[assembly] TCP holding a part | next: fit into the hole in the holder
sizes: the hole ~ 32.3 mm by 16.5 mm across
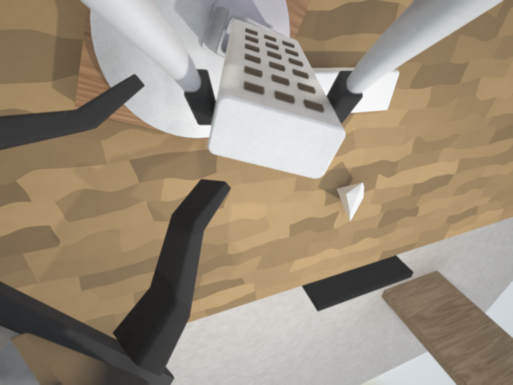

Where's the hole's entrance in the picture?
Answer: (254, 46)

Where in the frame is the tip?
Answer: (262, 47)

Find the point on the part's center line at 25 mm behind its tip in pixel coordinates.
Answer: (264, 64)

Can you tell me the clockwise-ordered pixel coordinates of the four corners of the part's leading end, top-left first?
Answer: (234, 19), (298, 41), (287, 73), (226, 53)

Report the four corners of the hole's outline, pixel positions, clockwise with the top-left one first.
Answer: (232, 15), (286, 41), (273, 72), (220, 50)

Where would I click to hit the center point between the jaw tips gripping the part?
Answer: (269, 114)

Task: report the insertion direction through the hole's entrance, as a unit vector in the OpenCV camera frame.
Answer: [-0.38, -0.55, 0.75]

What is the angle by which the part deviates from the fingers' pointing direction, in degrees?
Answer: 49

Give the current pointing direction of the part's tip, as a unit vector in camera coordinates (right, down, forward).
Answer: [-0.02, -0.64, 0.76]

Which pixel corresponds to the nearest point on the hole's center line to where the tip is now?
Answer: (268, 52)

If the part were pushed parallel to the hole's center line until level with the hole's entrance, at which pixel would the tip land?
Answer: (248, 41)

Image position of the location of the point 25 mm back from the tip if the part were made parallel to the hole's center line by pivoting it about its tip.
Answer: (286, 59)

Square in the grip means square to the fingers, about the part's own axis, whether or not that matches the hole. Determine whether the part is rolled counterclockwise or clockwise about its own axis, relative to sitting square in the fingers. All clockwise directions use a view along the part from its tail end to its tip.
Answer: clockwise

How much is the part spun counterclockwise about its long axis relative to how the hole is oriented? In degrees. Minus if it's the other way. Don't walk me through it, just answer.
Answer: 8

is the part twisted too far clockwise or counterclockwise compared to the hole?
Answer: counterclockwise

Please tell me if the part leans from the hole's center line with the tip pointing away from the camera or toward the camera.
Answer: away

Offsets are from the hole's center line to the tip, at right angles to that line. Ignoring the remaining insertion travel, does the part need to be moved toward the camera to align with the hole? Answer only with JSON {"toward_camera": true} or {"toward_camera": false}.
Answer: {"toward_camera": false}

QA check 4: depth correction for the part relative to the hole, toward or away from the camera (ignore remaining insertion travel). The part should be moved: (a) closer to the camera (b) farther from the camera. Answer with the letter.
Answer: b

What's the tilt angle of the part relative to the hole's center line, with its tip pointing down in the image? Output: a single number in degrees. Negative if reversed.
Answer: -12

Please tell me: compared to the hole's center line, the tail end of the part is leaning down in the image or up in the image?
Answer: down
